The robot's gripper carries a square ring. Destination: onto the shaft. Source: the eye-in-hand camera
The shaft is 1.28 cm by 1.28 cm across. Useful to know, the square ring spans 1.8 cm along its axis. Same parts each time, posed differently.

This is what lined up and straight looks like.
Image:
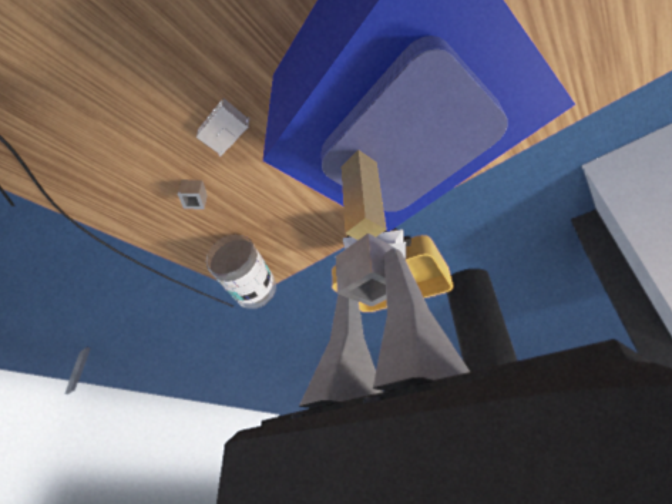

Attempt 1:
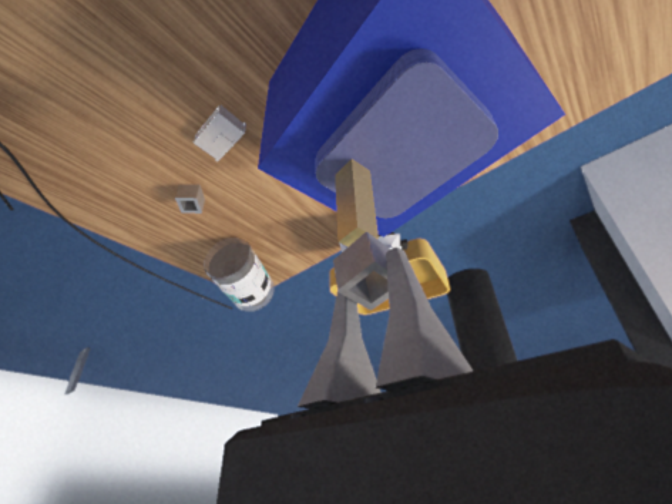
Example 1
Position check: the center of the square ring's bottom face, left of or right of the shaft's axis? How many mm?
right, 2.3 mm
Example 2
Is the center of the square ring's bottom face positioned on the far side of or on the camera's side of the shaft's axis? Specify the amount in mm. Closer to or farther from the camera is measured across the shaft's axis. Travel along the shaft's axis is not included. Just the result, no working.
camera's side, 0.8 mm
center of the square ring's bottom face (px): (365, 257)
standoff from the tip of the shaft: 10.1 mm

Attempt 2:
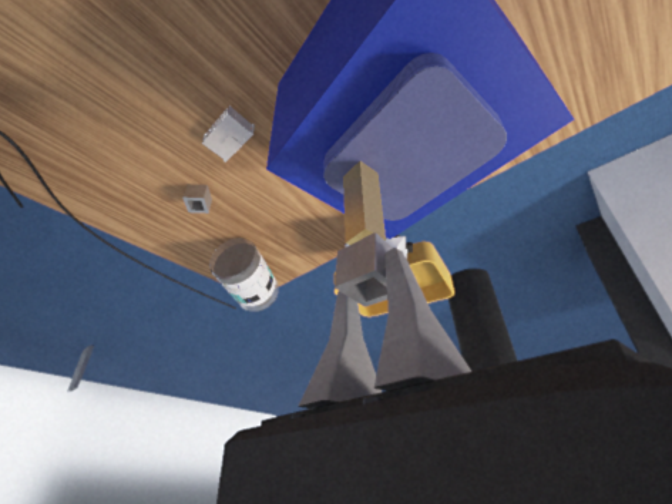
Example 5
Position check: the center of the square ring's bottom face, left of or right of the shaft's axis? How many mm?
right, 1.3 mm
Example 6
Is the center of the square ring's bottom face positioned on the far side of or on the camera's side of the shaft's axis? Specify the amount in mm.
camera's side, 4.5 mm
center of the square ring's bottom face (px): (369, 253)
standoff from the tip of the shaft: 10.1 mm

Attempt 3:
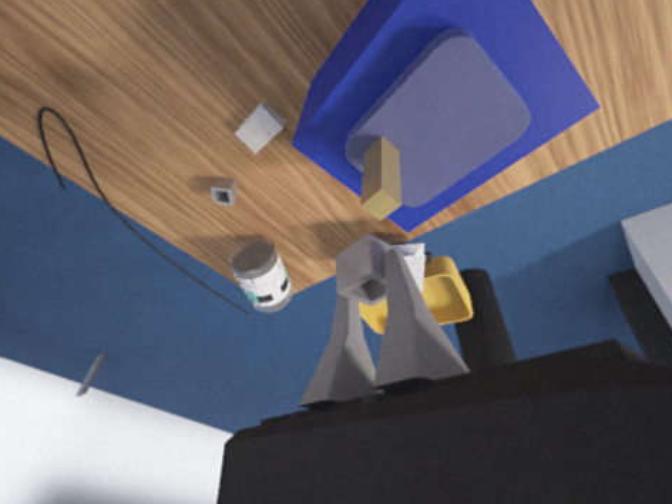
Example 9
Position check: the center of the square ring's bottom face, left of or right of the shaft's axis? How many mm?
left, 4.9 mm
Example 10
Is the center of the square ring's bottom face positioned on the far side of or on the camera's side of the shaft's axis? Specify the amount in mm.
far side, 5.0 mm
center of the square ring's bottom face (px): (367, 253)
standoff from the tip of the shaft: 24.9 mm

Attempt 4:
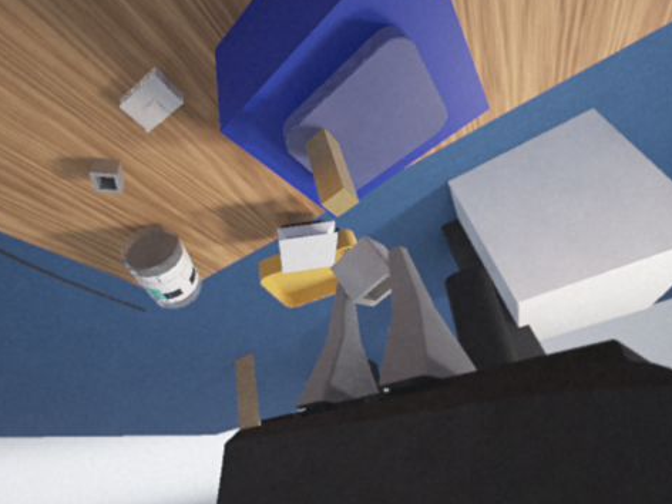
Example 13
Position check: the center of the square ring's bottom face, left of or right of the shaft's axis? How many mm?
right, 0.1 mm
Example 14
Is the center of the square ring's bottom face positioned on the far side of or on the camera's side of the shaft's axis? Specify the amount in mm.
far side, 3.8 mm
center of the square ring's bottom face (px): (357, 256)
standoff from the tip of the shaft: 28.3 mm

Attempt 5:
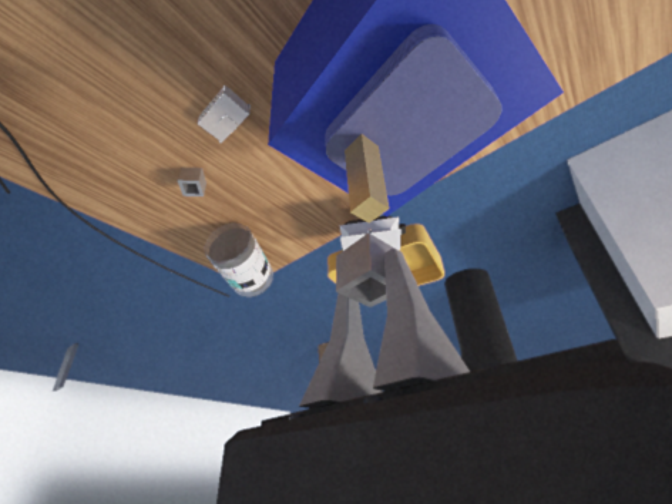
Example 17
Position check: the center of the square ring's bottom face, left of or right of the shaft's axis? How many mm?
left, 2.9 mm
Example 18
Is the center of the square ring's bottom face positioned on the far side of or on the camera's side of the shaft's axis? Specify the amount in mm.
camera's side, 2.6 mm
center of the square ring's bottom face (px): (368, 254)
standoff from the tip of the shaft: 26.1 mm

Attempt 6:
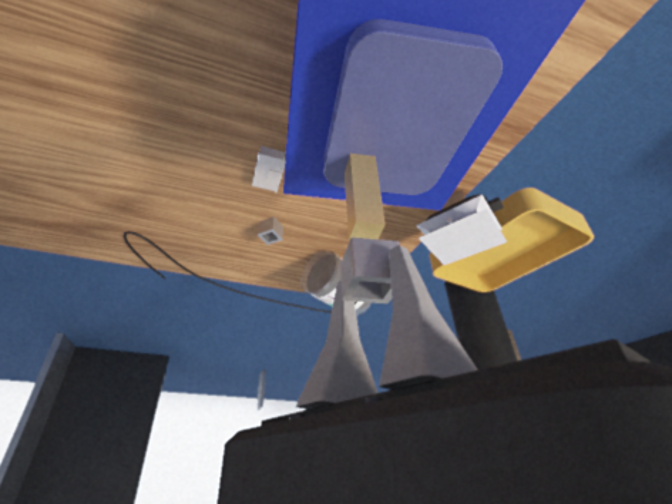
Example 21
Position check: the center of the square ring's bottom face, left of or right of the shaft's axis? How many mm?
left, 0.1 mm
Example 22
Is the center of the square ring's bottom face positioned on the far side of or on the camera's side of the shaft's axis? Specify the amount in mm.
0.0 mm
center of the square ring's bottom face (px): (368, 253)
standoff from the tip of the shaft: 11.2 mm

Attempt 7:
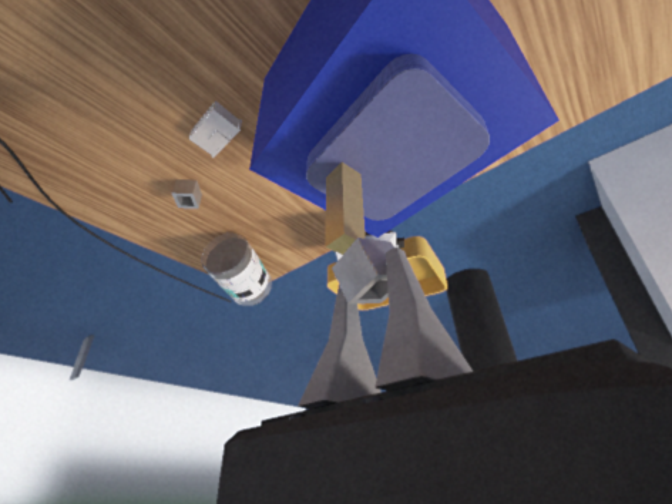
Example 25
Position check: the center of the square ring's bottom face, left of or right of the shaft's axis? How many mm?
right, 6.6 mm
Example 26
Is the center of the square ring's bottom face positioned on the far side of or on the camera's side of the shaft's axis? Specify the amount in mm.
camera's side, 3.9 mm
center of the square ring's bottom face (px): (361, 254)
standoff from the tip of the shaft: 8.0 mm
